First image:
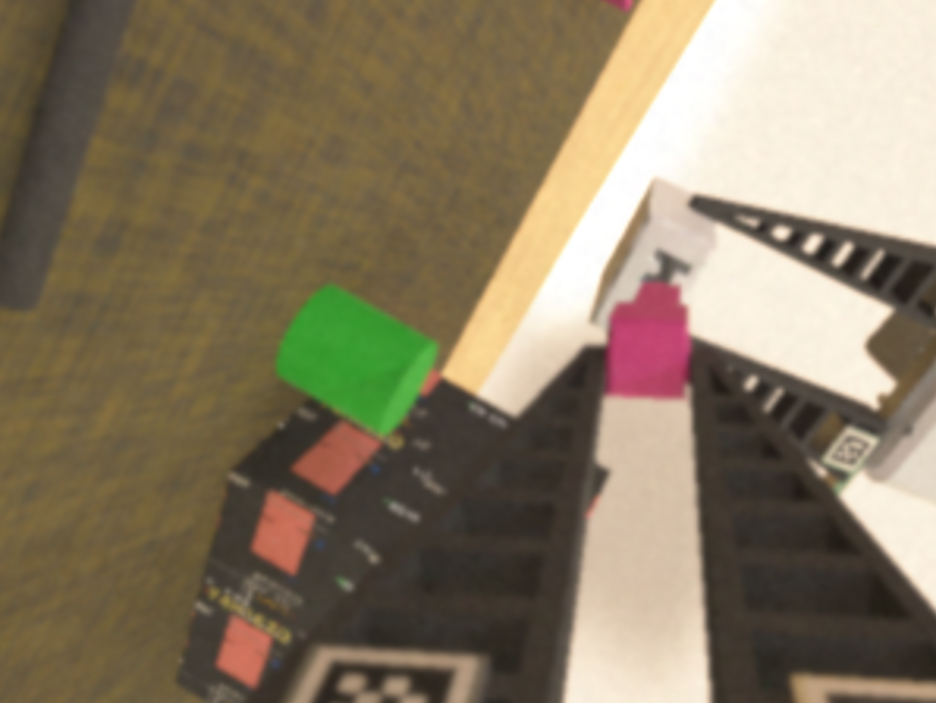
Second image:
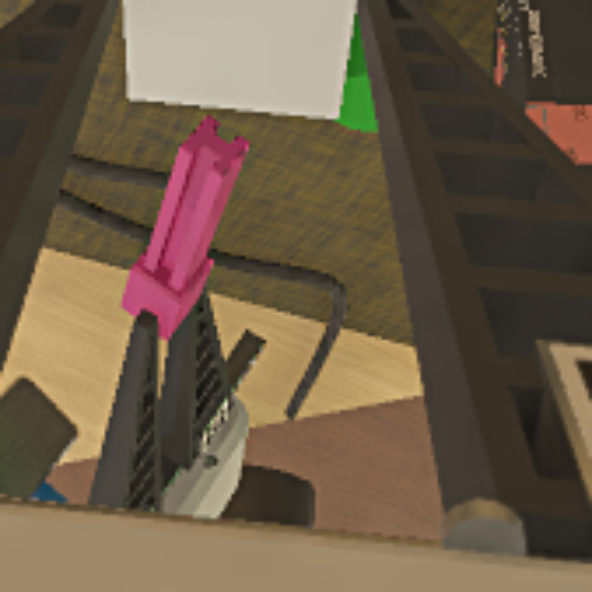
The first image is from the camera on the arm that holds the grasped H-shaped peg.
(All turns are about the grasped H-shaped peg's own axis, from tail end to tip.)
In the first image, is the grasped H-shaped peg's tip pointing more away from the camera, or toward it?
away
